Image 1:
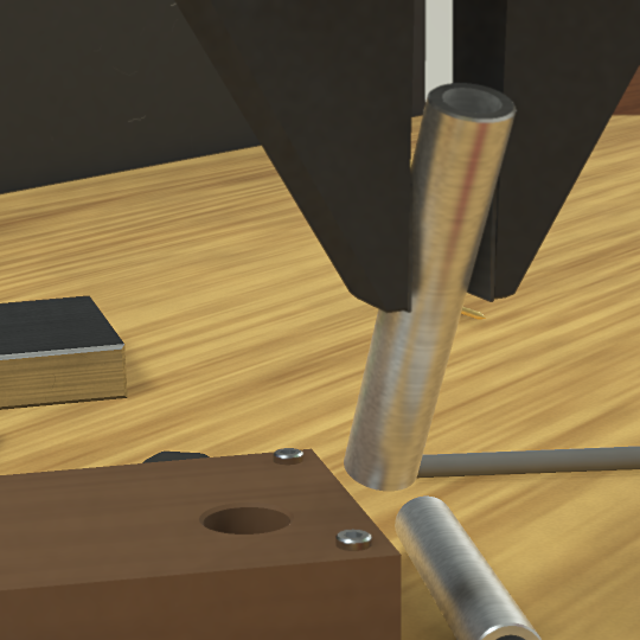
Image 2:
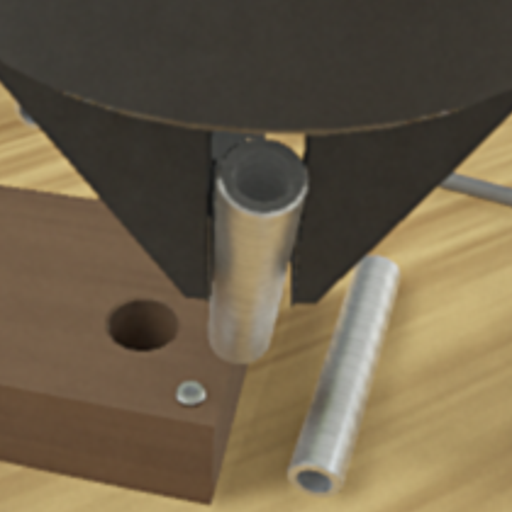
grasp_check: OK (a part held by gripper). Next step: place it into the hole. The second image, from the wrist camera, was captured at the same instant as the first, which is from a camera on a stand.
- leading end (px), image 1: [380, 467]
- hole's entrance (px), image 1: [246, 518]
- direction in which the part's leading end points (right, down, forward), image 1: [-0.05, 0.78, 0.63]
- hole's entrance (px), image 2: [143, 322]
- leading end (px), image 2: [239, 334]
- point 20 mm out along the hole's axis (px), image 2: [139, 246]
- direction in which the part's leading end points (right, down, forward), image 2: [0.01, 0.39, 0.92]
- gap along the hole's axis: 8 mm
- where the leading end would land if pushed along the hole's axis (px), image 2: [237, 364]
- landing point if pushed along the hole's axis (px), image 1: [380, 520]

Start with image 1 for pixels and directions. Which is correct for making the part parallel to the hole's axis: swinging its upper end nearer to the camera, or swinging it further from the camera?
further

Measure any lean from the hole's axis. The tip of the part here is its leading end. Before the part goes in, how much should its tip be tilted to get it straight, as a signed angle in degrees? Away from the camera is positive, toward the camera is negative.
-20°

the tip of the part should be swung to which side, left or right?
right

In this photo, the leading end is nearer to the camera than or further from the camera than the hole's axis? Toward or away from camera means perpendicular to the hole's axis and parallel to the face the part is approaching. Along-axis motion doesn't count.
nearer
